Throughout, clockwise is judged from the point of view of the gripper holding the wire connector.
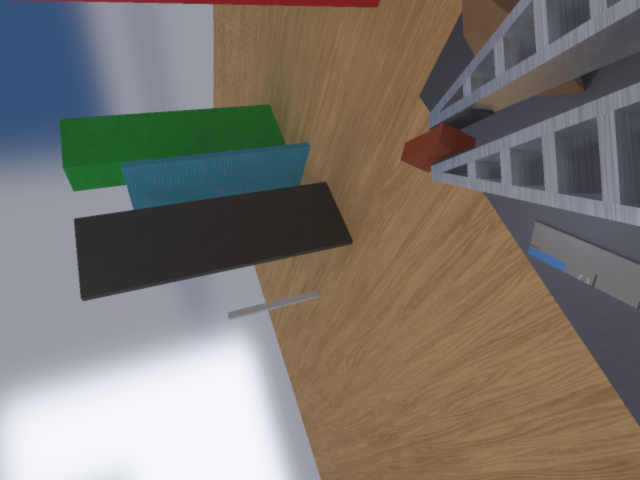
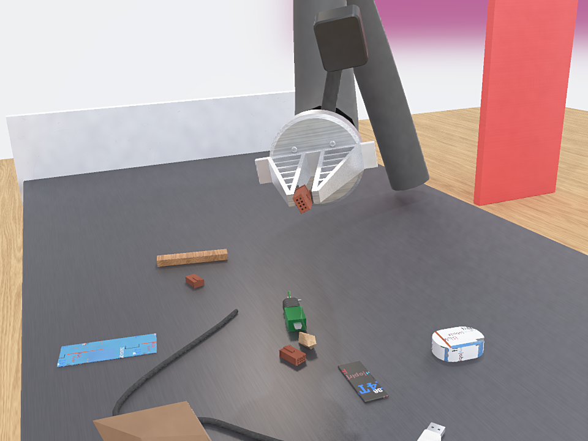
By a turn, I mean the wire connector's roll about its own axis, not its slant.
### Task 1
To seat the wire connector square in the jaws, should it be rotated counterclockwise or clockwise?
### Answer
counterclockwise

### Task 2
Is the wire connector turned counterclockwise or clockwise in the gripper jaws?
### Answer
clockwise

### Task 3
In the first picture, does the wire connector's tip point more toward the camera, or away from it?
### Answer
away
